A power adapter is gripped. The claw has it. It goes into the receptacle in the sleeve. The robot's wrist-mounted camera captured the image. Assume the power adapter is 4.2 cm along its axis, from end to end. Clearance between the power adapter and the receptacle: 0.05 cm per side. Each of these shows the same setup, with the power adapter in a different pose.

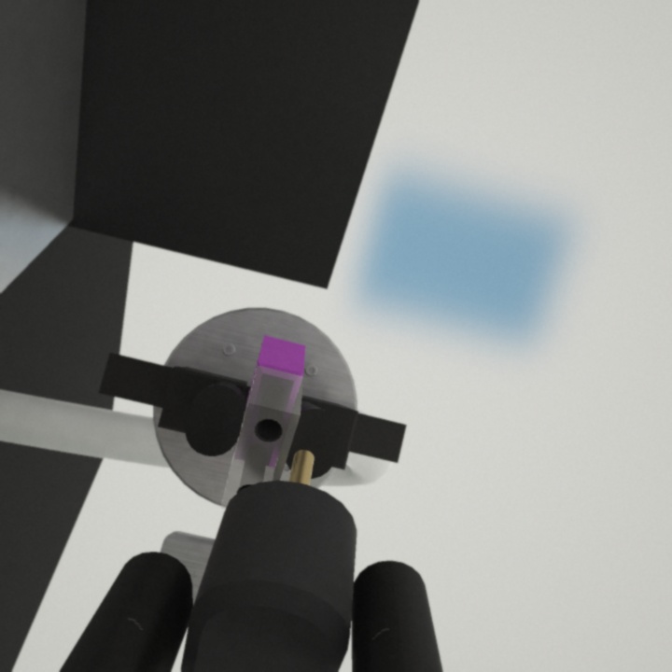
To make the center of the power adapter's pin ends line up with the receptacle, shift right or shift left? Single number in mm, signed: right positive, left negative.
-9.0
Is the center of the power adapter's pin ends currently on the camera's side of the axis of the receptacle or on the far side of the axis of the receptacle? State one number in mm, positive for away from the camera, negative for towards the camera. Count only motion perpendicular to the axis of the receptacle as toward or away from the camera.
1.8
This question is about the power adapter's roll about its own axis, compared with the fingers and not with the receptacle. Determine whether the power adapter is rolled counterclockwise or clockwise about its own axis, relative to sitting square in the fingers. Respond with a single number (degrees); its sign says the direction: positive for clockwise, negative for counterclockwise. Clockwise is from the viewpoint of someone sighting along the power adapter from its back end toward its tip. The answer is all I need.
12.4
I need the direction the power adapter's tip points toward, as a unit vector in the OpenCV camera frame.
[0.09, -0.49, 0.87]

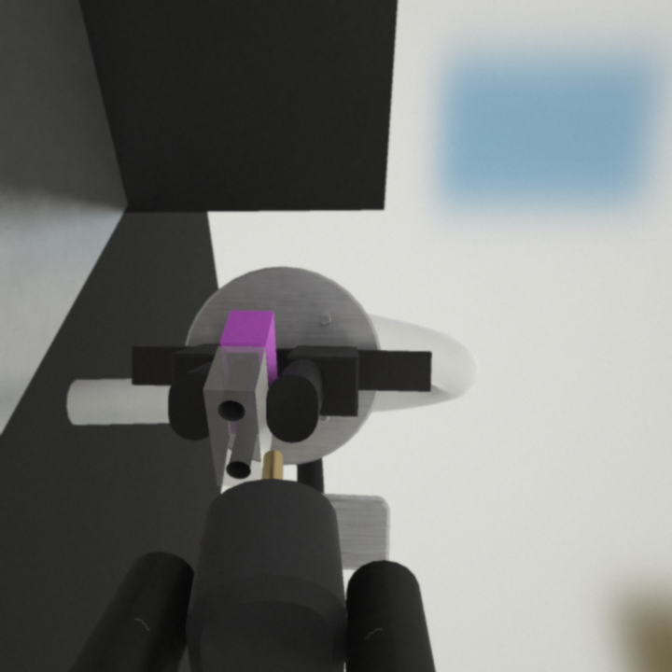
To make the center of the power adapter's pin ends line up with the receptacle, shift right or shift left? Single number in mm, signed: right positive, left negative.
-10.9
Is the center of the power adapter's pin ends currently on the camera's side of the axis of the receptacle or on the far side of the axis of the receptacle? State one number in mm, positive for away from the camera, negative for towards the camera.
2.7
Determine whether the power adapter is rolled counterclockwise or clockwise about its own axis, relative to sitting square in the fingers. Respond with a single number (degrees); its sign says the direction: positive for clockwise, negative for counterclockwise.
1.0
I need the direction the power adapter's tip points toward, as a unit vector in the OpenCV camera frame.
[-0.07, -0.47, 0.88]

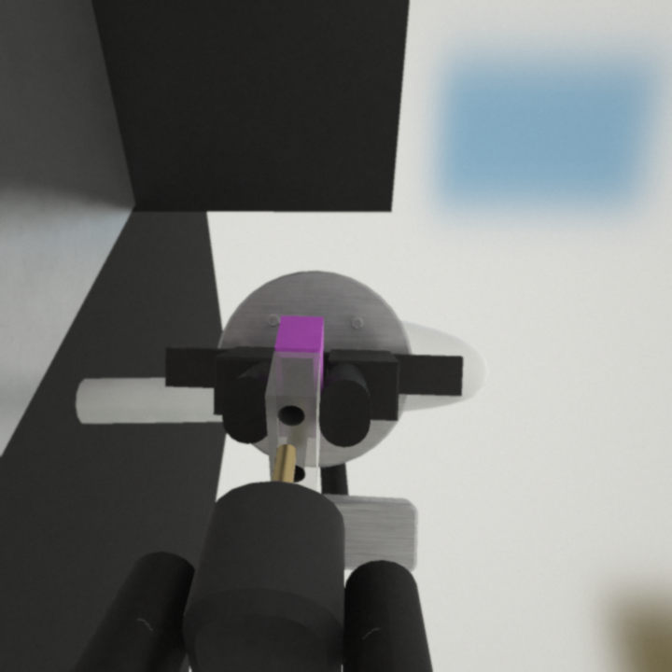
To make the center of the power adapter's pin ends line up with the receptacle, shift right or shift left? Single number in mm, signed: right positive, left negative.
0.0
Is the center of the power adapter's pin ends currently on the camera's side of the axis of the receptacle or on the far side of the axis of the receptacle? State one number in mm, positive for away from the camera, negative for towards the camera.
0.0
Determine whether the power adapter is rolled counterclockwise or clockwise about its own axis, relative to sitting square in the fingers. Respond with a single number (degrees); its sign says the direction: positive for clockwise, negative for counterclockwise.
0.0
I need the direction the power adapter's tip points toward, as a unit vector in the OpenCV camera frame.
[0.03, -0.54, 0.84]

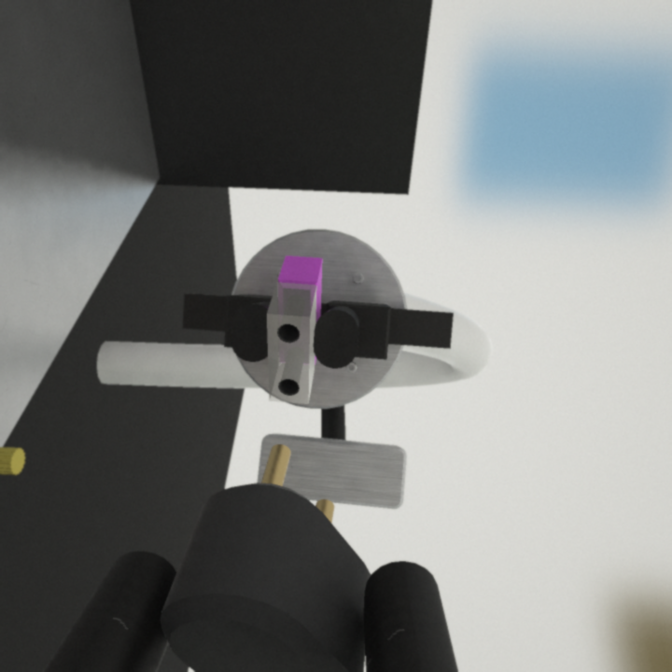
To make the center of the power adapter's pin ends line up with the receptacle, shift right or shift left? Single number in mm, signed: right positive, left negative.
-9.4
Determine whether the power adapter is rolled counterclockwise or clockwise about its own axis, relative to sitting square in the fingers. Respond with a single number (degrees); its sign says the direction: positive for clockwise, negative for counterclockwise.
-30.9
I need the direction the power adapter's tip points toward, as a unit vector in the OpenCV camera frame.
[0.13, -0.57, 0.81]

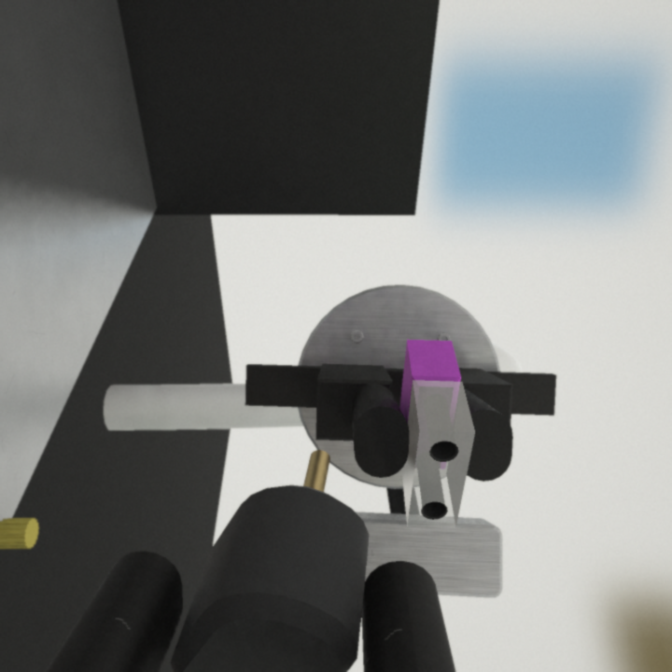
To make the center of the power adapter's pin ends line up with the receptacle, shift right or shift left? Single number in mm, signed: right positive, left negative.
30.7
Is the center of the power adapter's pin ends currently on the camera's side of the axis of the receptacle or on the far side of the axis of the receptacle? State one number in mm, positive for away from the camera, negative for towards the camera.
-2.7
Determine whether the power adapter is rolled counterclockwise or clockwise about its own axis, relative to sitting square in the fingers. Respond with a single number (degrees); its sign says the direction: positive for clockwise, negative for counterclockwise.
26.2
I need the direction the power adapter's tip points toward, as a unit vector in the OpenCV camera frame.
[0.14, -0.54, 0.83]

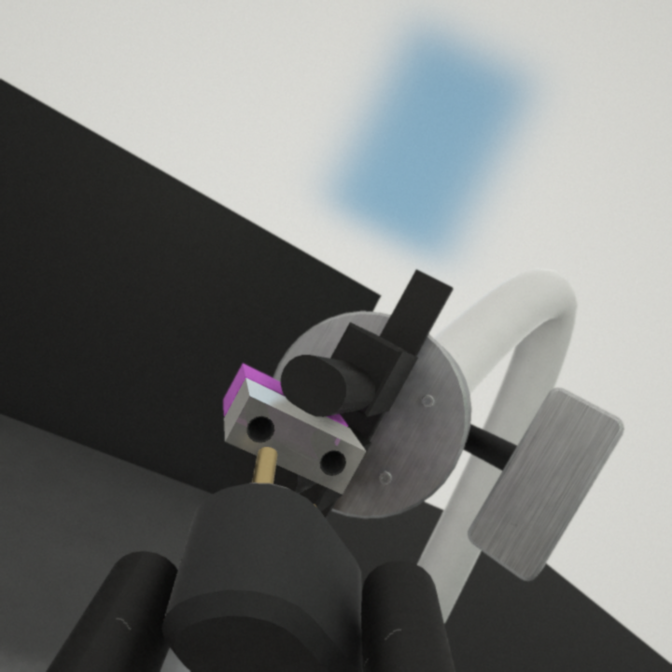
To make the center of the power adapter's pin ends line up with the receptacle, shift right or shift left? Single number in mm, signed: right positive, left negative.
4.4
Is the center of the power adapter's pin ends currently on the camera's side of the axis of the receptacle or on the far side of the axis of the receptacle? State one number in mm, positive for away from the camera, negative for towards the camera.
5.6
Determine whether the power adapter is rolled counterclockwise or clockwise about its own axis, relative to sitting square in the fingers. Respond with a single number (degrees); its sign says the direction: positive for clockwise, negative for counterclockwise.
-27.0
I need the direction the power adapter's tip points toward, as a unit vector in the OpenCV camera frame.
[0.03, -0.54, 0.84]

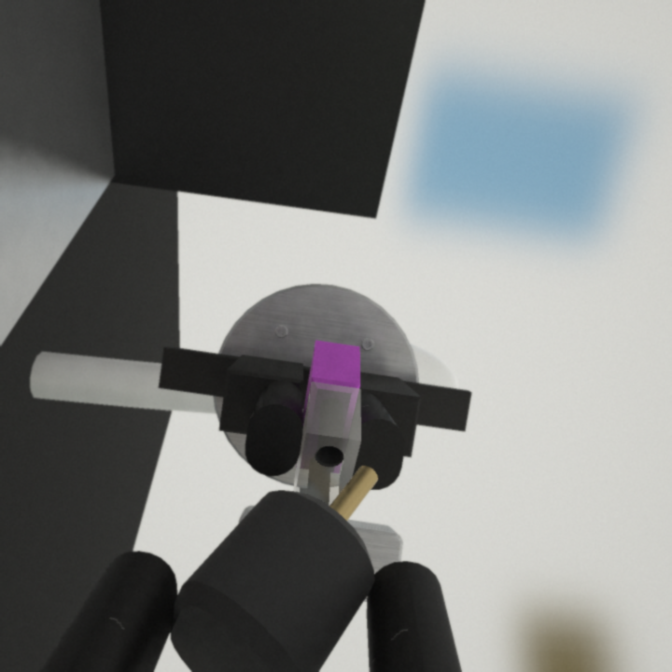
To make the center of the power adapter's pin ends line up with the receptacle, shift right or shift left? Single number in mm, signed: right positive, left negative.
-6.8
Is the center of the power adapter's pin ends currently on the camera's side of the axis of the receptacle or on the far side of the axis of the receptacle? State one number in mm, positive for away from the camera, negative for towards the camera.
-2.4
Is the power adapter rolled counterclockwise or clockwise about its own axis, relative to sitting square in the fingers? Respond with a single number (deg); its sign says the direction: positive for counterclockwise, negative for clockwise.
-21.4
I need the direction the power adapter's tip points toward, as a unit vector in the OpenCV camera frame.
[0.55, -0.50, 0.67]

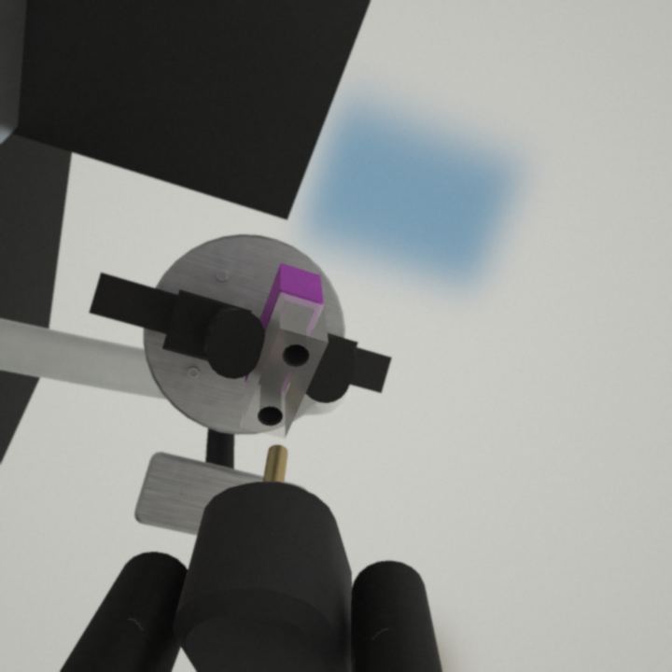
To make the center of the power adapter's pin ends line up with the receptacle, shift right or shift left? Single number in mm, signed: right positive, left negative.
-1.4
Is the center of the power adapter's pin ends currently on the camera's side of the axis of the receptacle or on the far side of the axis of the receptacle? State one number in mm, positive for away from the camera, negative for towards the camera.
12.7
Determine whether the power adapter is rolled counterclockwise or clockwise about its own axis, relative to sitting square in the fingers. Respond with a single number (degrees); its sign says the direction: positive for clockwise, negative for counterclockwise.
-12.5
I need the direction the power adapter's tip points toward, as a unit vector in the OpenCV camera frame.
[0.03, -0.54, 0.84]
